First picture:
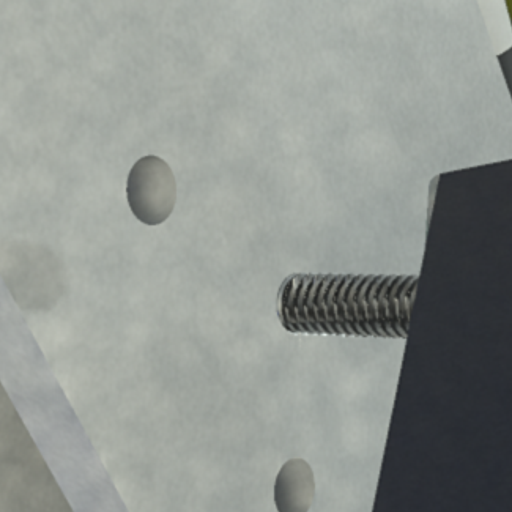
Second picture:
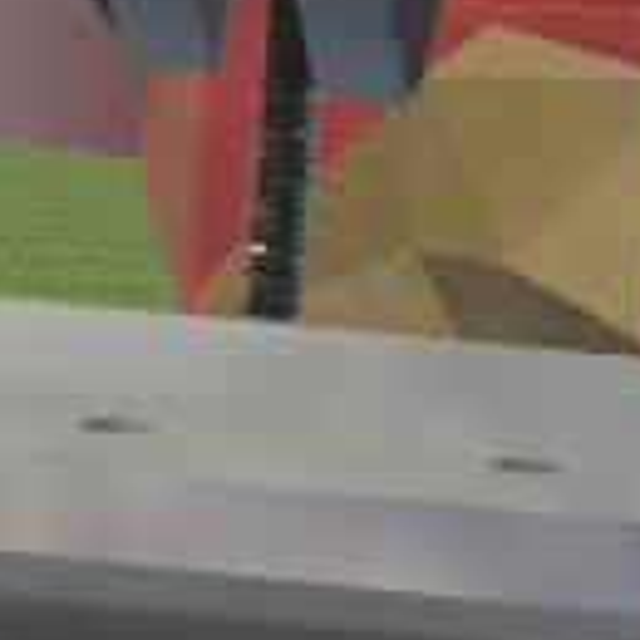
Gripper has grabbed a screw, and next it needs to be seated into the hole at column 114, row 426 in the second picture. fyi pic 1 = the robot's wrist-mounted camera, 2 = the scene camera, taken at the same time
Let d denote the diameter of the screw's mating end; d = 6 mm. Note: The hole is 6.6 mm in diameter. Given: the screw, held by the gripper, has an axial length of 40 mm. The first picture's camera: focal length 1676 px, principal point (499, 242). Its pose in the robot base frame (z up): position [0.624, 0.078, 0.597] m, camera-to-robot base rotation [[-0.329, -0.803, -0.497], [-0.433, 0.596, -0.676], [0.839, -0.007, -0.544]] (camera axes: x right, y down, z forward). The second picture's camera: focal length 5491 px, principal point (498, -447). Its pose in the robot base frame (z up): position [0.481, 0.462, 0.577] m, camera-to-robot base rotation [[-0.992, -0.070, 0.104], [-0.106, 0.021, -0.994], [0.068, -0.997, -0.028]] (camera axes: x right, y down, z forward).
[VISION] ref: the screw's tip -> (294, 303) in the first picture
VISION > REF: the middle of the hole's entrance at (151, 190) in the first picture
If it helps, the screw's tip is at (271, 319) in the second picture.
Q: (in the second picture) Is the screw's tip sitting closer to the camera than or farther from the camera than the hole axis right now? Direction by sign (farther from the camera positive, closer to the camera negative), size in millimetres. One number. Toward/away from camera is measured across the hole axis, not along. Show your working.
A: The second picture: leading end at (271, 319), hole at (114, 426)
The first picture: leading end at (294, 303), hole at (151, 190)
Let g be the gap along the axis, d the offset away from the second picture's camera, and s the offset to the right in the second picture
s ≈ 13.2 mm
In the second picture it looks 10.1 mm out along the axis: 0.98 g + 0.19 d = 10.1
In the first picture it looks 11.2 mm across the axis (down is positive): -0.67 d + 0.74 s = 11.2
Solving: g = 10.7 mm, d = -2.1 mm
Final answer: -2.1
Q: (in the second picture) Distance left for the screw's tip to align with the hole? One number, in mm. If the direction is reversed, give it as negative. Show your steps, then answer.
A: Leading end at (271, 319), hole at (114, 426)
Gap along the axis ≈ 10.8 mm
Pushed straight in, it lands at (263, 439)
Its miss has a component of 149.2 px right
Scale that way ≈ 11.27 px/mm
Offset = 149.2 / 11.27 = 13.2 mm
Final answer: +13.2
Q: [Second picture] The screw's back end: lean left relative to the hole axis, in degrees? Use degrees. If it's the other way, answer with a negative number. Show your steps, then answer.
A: Leading end at (271, 319)
20 mm back along its center line: (288, 94)
If it were straight, that would be at (286, 94)
The difference has a component of 2.3 px right
At about 11.3 px/mm, that's 2.3 / 11.3 = 0.2 mm
Its back end leans asin(0.2 / 20) = 1° that way, so its leading end points left
Final answer: -1
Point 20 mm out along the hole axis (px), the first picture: (316, 184)
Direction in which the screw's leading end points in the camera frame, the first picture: [-0.84, 0.00, 0.54]
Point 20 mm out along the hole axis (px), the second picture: (129, 202)
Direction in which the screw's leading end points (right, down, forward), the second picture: [-0.08, 1.00, 0.03]
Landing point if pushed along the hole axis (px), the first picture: (210, 301)
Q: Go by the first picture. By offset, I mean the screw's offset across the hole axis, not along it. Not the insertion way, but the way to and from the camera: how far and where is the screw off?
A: 7.9 mm too far from the camera
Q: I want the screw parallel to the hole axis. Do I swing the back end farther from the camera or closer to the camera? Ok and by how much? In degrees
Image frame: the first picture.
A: 0 deg
